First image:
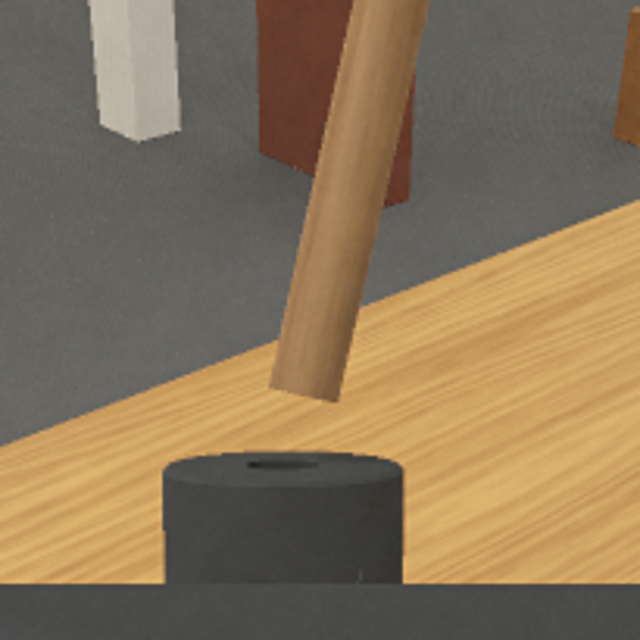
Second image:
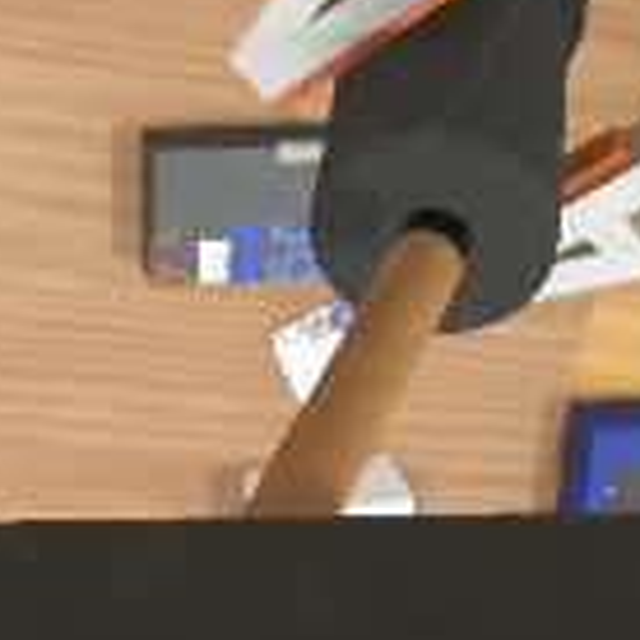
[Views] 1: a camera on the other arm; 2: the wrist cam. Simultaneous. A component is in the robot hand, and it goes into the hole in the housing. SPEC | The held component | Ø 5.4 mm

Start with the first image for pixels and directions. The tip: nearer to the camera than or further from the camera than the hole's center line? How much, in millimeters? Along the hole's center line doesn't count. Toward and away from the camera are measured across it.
nearer, 1 mm

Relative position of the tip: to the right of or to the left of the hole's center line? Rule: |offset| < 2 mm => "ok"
ok

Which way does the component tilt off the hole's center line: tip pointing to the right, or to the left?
left

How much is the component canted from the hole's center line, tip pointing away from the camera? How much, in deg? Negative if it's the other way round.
-3
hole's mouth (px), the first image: (283, 464)
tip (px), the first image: (303, 395)
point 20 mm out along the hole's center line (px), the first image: (281, 196)
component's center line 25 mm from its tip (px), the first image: (378, 59)
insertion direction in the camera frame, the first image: [0.01, 0.98, 0.19]
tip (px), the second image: (425, 264)
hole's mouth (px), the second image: (433, 239)
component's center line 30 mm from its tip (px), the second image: (299, 500)
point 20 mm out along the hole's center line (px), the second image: (412, 419)
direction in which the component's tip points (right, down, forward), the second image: [0.32, -0.56, 0.76]
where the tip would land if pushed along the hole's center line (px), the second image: (430, 219)
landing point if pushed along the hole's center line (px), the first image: (303, 466)
